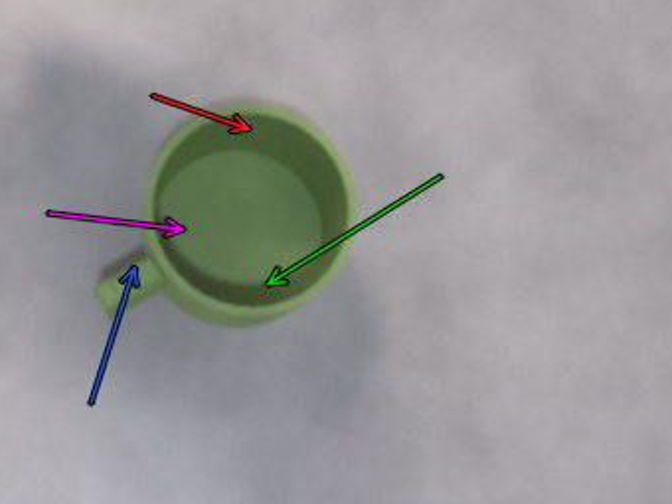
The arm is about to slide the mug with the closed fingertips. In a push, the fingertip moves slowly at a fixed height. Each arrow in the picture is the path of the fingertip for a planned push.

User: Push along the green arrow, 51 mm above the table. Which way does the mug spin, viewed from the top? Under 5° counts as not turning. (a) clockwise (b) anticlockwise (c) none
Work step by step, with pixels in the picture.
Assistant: The push goes from (440, 176) to (268, 283).
In the picture, it goes mostly left.
The center of mass is at (230, 232). Projected to the push's height, it's at (233, 225).
The push's line passes below the center of mass.
Pushing left, below the center of mass, turns it clockwise.
Answer: a
